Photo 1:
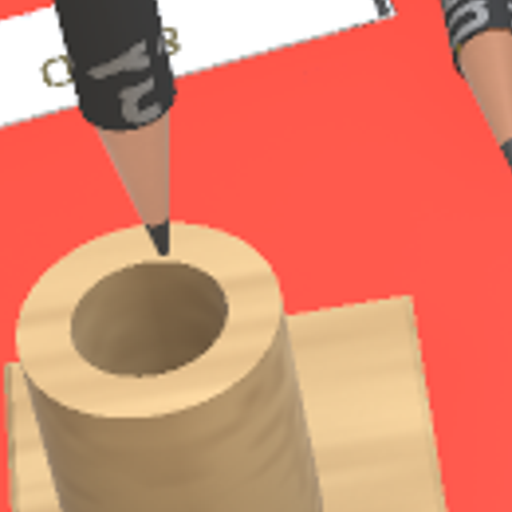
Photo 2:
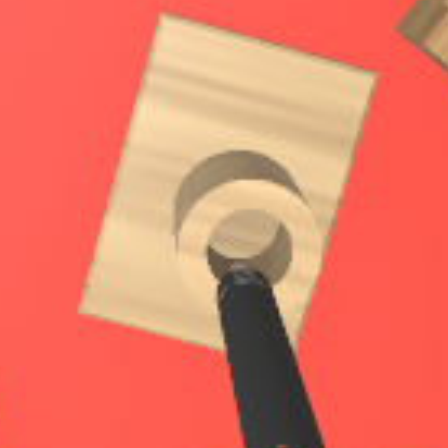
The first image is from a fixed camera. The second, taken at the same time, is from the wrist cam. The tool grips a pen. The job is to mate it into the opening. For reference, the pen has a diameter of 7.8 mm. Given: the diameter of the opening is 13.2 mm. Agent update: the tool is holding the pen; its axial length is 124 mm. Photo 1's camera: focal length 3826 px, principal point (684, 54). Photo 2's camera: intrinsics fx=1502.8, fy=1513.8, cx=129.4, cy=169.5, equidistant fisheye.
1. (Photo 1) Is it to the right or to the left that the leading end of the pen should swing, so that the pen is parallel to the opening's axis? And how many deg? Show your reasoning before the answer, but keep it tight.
Leading end at (163, 253)
20 mm back along its center line: (122, 75)
If it were straight, that would be at (122, 75)
The difference has a component of 0.1 px to the left
At about 12.88 px/mm, that's 0.1 / 12.88 = 0.0 mm
Its rear end leans asin(0.0 / 20) = 0° that way
Final answer: 0°
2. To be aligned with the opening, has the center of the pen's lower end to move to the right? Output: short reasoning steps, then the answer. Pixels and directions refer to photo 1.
Leading end at (163, 253), opening at (149, 318)
Gap along the axis ≈ 6.1 mm
Pushed straight in, it lands at (175, 304)
Its miss has a component of 28.9 px to the right
Scale that way ≈ 12.19 px/mm
Offset = 28.9 / 12.19 = 2.4 mm
Final answer: no
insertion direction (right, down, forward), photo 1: [0.07, 0.73, 0.68]
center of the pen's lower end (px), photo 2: (235, 263)
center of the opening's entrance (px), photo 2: (249, 251)
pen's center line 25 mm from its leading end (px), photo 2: (248, 309)
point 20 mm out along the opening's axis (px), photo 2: (260, 285)
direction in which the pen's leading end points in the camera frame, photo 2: [0.00, -0.18, 0.98]
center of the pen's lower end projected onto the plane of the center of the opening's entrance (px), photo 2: (233, 253)
